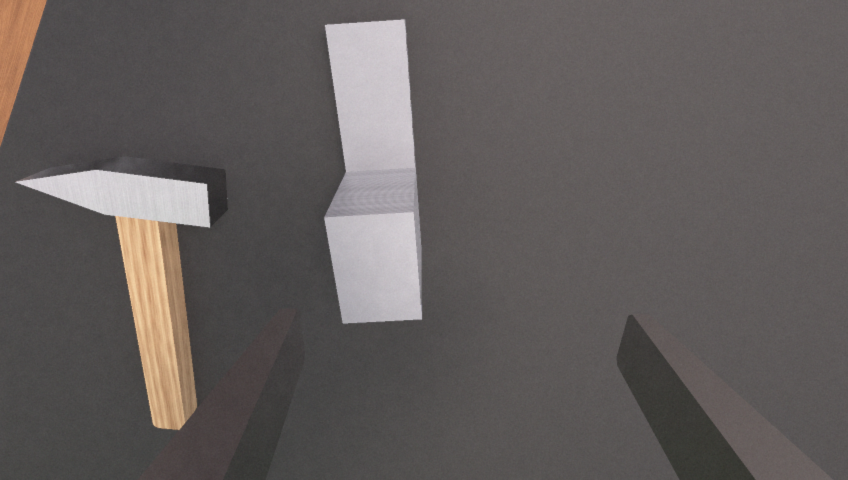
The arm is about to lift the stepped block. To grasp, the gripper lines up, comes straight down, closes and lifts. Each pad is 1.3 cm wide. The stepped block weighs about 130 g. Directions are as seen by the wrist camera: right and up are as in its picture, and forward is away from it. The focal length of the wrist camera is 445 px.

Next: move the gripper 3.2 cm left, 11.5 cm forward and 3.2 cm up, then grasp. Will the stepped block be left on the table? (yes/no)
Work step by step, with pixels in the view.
Open fingertips: (300, 210) and (441, 213)
Their height above the table: 3.8 cm
Way in: clear.
The fingers overlap it by 3.0 cm from their tips.
Width at the pads: 3.5 cm
Once gripped, the pads press on it head-on.
Weight: about 130 g
Center of mass: (380, 211), 0.3 cm horizontally from the middle of where it's gripped
The pads can hold that.
Answer: no

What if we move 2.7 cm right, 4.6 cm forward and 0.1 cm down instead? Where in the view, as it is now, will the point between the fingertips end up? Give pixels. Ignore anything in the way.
(537, 306)
